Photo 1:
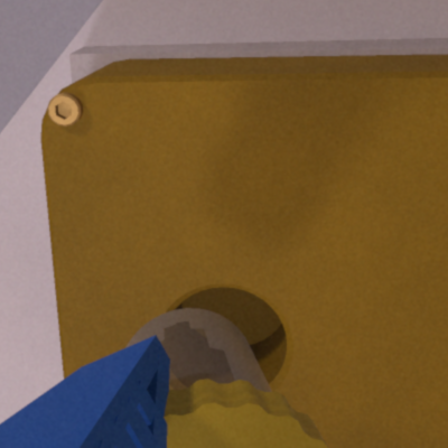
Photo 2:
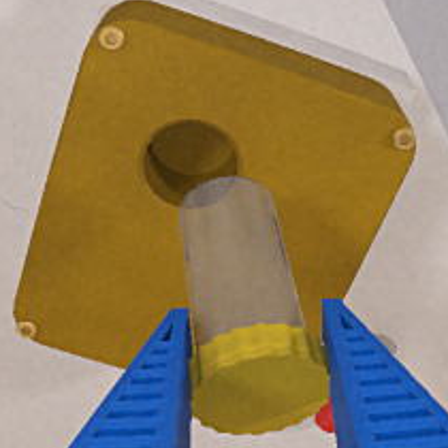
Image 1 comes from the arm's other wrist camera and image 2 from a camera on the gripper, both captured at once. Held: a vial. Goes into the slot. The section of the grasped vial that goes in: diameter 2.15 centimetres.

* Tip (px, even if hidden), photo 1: [186, 374]
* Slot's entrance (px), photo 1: [224, 348]
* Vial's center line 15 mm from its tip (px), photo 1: [193, 408]
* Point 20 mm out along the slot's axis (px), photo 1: [210, 409]
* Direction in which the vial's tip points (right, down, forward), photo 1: [-0.22, 0.01, 0.98]
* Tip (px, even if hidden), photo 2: [226, 209]
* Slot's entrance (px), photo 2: [190, 168]
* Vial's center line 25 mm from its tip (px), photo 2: [242, 294]
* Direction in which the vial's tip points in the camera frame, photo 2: [-0.13, -0.69, 0.71]
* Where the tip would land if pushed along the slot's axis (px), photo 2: [225, 167]
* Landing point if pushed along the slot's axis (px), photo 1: [206, 308]
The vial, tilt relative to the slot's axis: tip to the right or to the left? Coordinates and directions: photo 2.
Left
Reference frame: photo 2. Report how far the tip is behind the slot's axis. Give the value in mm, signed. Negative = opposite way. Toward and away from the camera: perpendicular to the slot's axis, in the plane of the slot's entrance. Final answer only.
-0.5
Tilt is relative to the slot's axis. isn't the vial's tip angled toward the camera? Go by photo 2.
yes
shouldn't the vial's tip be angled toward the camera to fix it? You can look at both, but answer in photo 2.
no
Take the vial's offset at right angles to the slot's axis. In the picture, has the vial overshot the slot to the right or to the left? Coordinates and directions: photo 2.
It has overshot to the right.
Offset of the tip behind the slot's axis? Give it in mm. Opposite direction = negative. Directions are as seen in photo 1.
-7.2
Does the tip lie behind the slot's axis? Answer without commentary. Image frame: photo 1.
No
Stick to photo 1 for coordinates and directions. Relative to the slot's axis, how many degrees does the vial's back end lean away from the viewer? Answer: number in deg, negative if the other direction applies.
-16
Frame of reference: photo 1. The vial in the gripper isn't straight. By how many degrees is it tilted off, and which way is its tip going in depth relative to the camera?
16°, tip away from the camera
